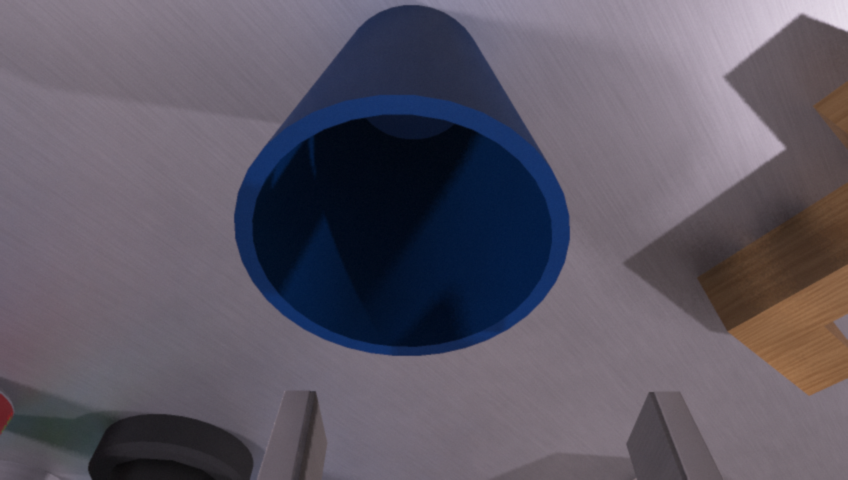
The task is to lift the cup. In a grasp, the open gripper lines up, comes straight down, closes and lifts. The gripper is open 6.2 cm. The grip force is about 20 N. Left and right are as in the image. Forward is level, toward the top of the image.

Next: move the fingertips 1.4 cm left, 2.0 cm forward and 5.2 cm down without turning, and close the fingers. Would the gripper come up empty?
Yes.

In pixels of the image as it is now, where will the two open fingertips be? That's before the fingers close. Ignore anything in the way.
[288, 186] and [536, 186]
